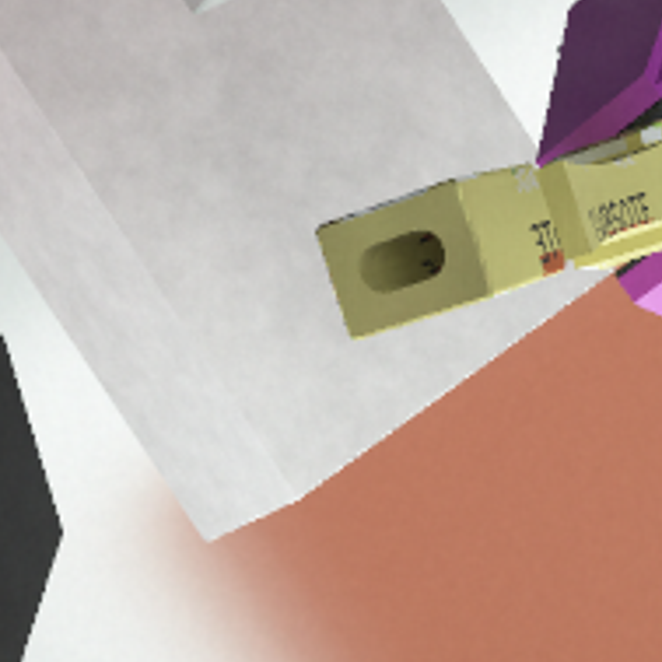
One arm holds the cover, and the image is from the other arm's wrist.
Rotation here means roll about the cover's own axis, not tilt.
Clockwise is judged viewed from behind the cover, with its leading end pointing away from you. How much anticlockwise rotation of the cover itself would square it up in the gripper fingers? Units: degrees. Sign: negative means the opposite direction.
-18
